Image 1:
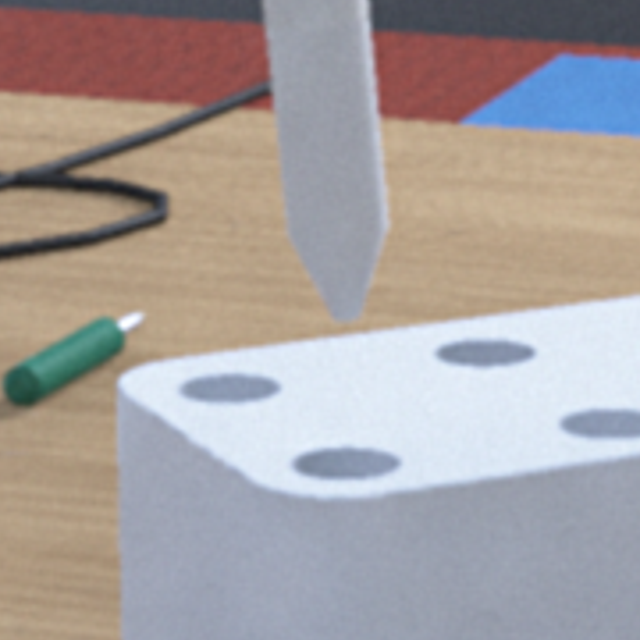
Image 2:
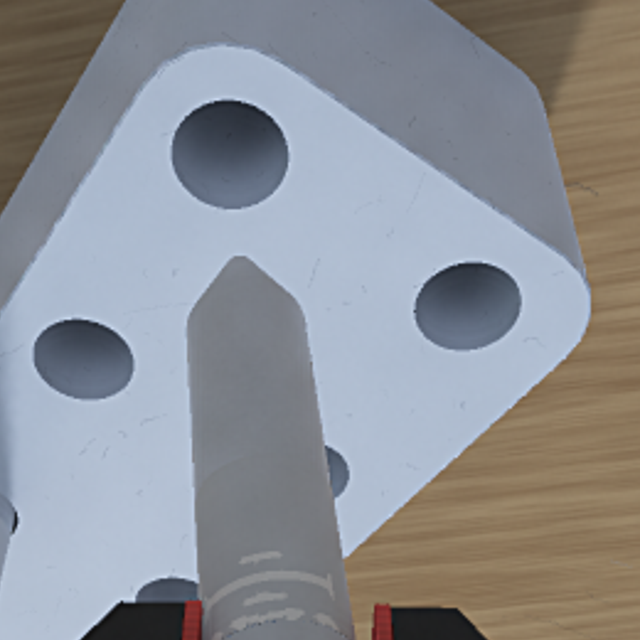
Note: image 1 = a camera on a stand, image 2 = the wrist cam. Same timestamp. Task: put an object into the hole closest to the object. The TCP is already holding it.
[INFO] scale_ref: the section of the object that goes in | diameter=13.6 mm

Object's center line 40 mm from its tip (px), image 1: (317,24)
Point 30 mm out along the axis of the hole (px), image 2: (217,296)
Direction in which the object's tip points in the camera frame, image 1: [0.09, 0.99, 0.12]
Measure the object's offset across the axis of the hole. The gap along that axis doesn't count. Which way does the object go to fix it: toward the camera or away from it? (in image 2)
Toward the camera, 3.7 mm.
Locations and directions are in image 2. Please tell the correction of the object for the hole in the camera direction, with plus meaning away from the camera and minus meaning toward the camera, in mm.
-3.7 mm
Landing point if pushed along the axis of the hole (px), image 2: (245,184)
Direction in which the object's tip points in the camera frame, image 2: [-0.08, -0.75, 0.65]
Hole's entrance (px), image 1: (345,463)
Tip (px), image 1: (346,318)
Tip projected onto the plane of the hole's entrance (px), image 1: (348,453)
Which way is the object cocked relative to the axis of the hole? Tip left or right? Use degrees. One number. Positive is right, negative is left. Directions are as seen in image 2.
-5.7
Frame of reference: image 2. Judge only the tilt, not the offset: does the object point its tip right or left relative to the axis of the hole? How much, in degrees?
Left, 5.7°
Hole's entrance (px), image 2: (229,156)
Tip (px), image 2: (239,267)
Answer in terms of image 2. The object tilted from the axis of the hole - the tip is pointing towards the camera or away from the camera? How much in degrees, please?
Away, 0.6°
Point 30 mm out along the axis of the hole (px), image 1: (343,245)
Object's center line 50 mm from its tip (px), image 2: (271,578)
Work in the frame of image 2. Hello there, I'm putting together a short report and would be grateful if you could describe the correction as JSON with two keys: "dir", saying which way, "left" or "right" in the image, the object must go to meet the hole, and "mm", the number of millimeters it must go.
{"dir": "left", "mm": 2.3}
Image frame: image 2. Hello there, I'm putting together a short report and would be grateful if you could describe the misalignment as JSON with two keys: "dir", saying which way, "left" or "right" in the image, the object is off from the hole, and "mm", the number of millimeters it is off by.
{"dir": "right", "mm": 2.3}
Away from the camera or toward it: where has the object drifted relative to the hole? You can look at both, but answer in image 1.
Away from it
